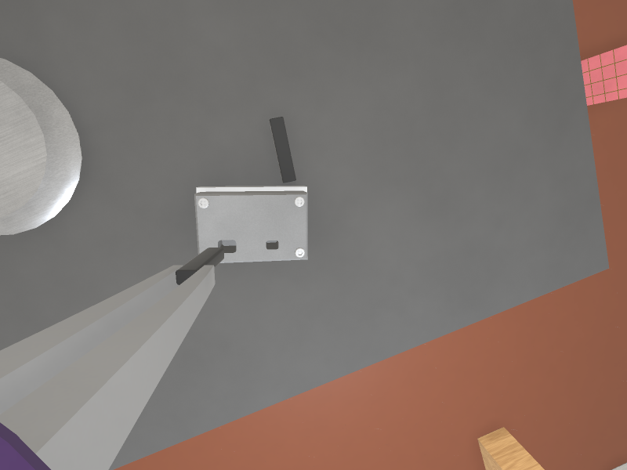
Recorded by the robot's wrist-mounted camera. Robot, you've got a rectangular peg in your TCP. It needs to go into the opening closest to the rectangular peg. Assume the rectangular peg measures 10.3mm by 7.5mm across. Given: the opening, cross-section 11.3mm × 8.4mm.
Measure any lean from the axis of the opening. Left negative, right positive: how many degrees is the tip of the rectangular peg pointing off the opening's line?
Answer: 9°

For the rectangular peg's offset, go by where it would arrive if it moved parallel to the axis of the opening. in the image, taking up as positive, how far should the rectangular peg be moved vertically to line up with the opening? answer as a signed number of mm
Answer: +1.3 mm

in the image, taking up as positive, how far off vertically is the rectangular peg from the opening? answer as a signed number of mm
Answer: -1.3 mm

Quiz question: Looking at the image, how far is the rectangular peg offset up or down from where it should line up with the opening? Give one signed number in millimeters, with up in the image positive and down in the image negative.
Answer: -1.3 mm

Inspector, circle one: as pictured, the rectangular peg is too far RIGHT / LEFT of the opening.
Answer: Left

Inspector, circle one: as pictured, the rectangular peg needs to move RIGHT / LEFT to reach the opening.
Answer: Right

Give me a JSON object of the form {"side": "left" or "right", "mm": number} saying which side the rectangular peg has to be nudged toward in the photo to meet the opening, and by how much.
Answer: {"side": "right", "mm": 5.6}
